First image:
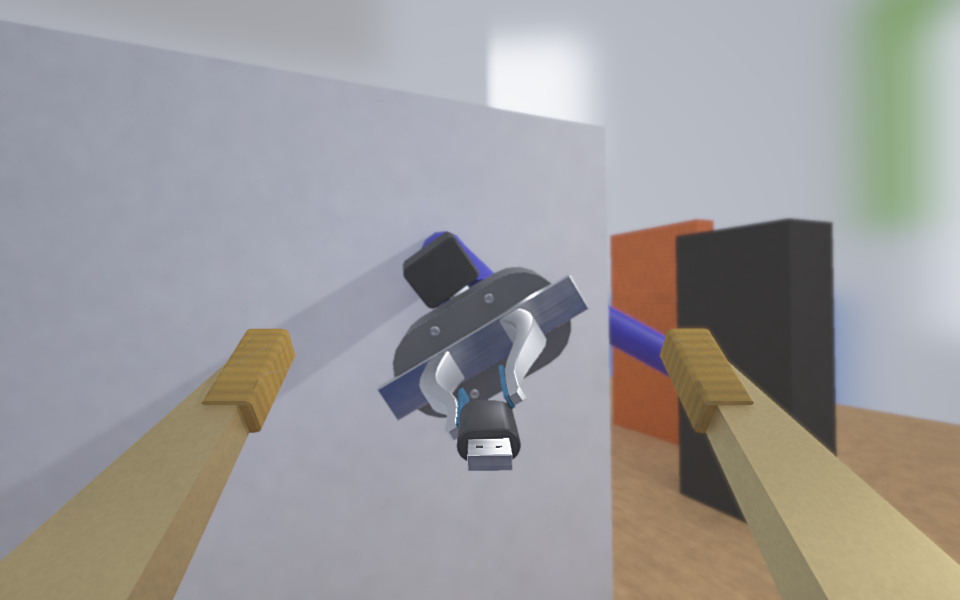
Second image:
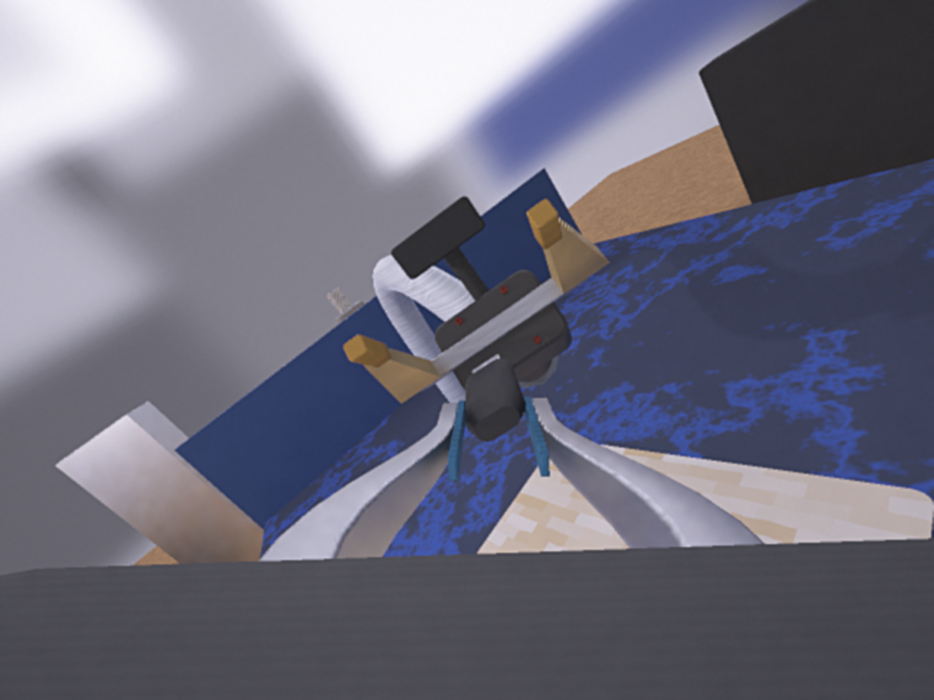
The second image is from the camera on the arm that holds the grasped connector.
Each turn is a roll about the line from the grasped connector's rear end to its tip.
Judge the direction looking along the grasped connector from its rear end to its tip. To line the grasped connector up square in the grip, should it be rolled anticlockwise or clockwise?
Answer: clockwise
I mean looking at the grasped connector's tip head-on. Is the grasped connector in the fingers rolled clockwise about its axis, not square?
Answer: yes
